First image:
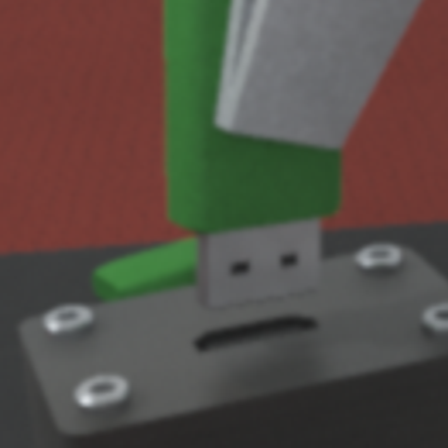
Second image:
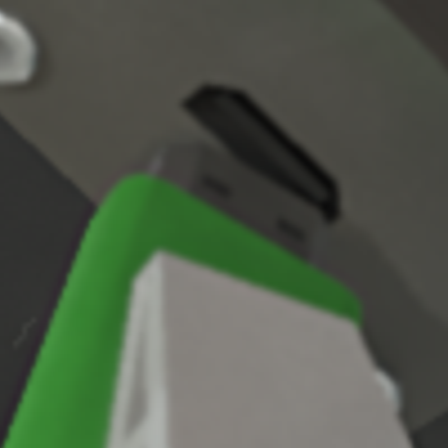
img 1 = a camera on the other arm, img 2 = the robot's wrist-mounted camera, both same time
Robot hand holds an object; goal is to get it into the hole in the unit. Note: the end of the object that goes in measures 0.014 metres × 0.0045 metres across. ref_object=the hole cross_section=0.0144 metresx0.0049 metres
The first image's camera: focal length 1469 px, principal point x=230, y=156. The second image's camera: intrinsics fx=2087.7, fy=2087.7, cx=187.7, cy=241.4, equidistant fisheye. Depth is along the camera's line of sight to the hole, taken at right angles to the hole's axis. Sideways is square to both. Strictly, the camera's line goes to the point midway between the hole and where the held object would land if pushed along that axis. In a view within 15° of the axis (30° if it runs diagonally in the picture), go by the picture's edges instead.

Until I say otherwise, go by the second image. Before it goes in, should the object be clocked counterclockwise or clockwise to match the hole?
clockwise
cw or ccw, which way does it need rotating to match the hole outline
cw
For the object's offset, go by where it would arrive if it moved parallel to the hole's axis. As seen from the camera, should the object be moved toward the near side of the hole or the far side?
near
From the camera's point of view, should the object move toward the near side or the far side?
Toward the near side.
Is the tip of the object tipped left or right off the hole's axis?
left
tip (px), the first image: x=255, y=295
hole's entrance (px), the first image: x=254, y=331
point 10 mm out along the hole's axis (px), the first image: x=247, y=249
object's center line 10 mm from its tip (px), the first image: x=255, y=208
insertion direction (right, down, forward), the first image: [0.08, 0.94, 0.32]
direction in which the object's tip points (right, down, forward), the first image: [0.00, 0.98, 0.22]
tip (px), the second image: x=247, y=194
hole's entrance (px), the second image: x=269, y=153
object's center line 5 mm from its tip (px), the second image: x=235, y=235
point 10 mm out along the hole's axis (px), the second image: x=229, y=228
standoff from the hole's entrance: 4.6 mm
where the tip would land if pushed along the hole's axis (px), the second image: x=265, y=161
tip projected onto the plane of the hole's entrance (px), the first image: x=258, y=333
